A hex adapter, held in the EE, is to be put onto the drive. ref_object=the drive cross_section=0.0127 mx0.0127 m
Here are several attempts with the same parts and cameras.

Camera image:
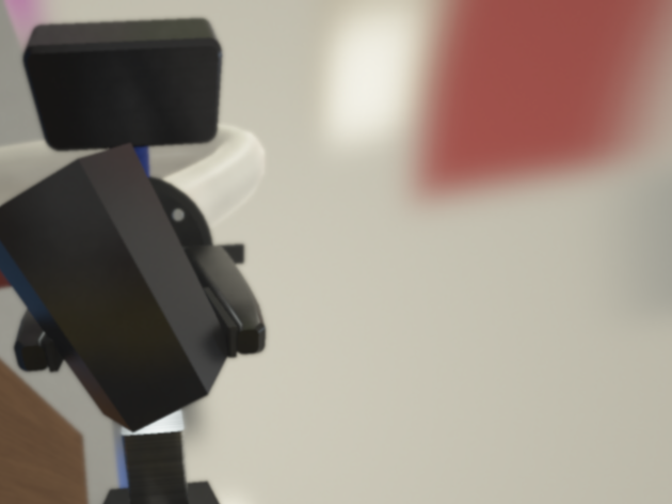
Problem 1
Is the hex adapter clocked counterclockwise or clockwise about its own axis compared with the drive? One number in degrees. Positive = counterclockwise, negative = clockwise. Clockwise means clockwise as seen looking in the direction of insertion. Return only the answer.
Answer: 1.1
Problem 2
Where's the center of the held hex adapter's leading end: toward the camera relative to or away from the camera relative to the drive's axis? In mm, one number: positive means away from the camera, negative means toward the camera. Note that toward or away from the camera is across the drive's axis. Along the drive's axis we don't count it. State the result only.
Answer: -0.8
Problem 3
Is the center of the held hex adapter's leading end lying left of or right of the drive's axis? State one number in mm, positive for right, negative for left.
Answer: 3.5
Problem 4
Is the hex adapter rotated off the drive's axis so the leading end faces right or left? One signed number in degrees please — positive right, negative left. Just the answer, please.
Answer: 24.6
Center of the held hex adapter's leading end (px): (166, 383)
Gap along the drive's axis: 7.9 mm

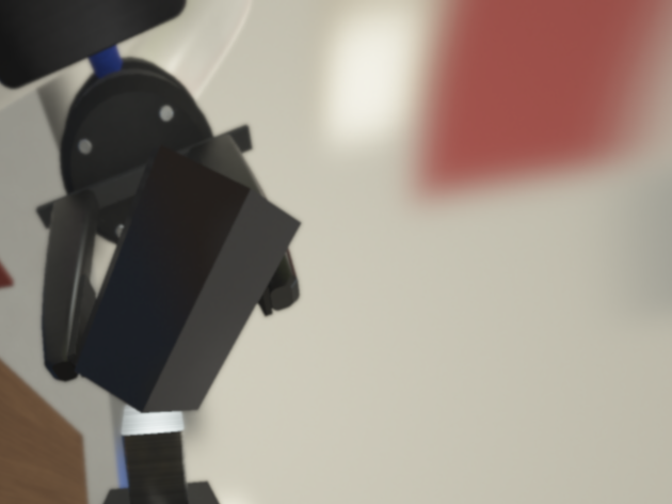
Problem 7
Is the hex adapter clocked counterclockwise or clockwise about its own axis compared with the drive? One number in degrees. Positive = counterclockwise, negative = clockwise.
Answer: -24.7
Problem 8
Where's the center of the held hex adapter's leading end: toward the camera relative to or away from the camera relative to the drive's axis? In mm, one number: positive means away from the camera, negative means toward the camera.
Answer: 3.3
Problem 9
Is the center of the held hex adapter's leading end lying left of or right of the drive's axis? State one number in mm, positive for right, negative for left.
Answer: -2.3
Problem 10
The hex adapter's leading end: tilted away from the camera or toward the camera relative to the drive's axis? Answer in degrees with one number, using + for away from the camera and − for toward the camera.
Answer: 4.0
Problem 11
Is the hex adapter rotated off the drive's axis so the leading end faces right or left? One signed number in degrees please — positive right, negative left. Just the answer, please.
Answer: -27.4
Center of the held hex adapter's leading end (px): (137, 374)
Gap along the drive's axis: 8.6 mm

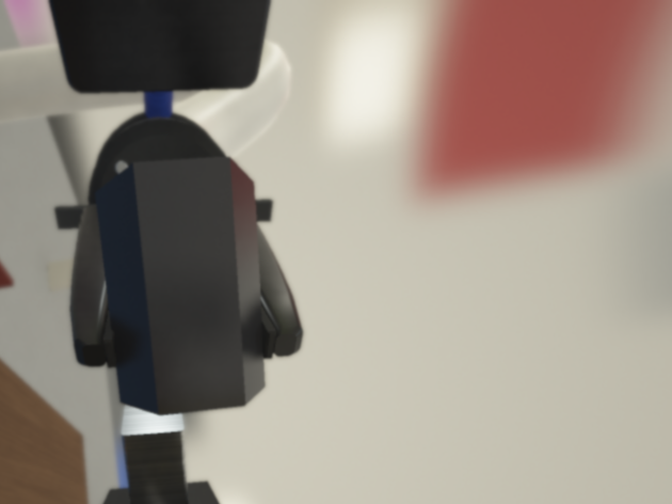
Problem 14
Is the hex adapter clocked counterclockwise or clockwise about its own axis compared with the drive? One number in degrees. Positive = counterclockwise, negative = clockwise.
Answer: 1.9
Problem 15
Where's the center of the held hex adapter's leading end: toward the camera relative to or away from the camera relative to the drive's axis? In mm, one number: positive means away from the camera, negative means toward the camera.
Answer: -2.4
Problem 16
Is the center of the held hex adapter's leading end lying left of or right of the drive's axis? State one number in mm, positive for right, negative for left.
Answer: 8.8
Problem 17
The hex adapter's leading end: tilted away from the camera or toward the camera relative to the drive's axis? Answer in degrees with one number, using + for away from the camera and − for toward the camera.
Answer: -15.1
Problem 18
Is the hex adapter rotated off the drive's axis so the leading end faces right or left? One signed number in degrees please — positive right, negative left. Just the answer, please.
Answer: 1.7
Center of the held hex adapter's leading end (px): (193, 396)
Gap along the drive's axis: 5.6 mm
